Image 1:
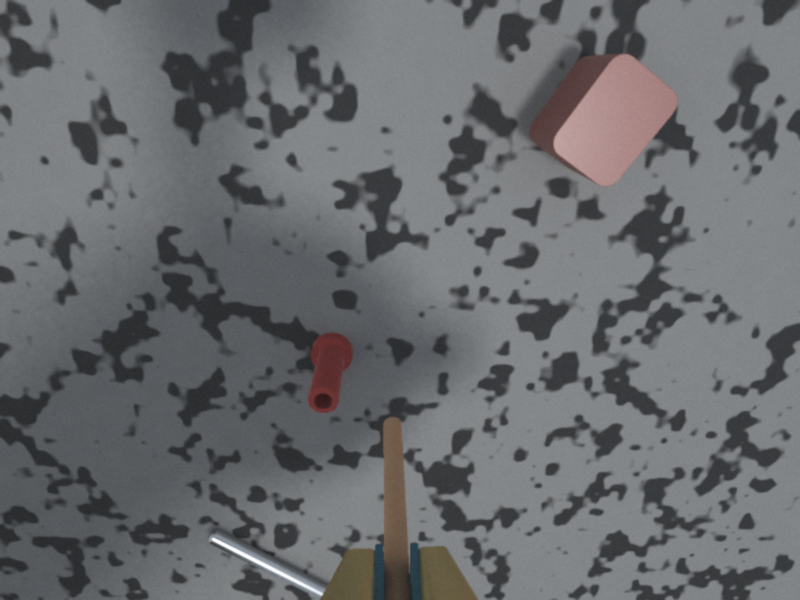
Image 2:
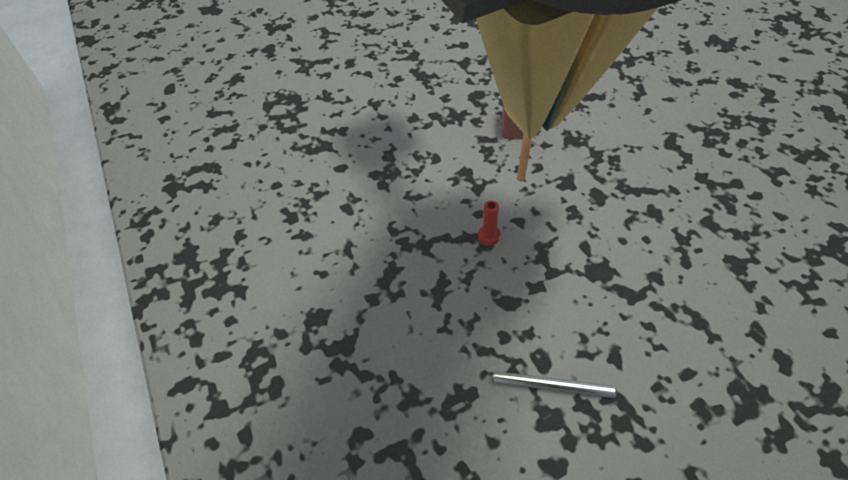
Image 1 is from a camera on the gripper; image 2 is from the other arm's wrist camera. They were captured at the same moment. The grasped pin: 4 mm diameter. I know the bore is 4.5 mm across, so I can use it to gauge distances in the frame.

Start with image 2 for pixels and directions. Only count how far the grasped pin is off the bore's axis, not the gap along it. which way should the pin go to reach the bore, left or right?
left
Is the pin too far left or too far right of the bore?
right
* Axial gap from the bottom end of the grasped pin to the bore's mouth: 9 mm
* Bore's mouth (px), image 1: (323, 401)
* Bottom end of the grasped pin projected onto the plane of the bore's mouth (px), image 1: (392, 400)
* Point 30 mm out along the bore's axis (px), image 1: (305, 494)
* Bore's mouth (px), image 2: (491, 205)
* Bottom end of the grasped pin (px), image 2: (520, 179)
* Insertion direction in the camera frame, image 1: [-0.02, -0.40, 0.92]
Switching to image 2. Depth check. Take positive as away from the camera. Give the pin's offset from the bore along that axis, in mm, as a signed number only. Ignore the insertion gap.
+10
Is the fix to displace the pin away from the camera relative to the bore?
No
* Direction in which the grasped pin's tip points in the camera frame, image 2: [0.03, 0.60, 0.80]
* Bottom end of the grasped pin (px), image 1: (392, 423)
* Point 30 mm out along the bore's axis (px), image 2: (495, 160)
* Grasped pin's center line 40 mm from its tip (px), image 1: (397, 588)
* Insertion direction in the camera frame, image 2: [0.04, 0.61, 0.79]
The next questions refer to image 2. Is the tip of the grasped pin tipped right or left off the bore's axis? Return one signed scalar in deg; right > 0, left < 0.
-1.2
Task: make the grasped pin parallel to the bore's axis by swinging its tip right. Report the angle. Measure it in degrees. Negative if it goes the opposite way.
+1.2
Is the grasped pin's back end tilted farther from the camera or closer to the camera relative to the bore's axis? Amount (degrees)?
Closer, 0.8°
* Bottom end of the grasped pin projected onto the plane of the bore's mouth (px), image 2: (519, 192)
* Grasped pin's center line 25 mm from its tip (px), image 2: (527, 140)
